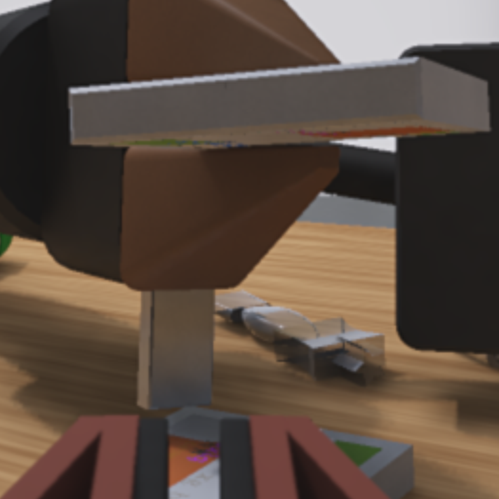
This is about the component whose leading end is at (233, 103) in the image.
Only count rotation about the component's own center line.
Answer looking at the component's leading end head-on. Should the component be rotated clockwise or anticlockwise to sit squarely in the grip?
clockwise

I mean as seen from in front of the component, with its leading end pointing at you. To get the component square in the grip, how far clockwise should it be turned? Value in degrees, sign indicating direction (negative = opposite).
5

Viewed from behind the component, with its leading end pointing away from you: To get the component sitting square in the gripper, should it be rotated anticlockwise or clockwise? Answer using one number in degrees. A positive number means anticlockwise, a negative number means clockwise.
5
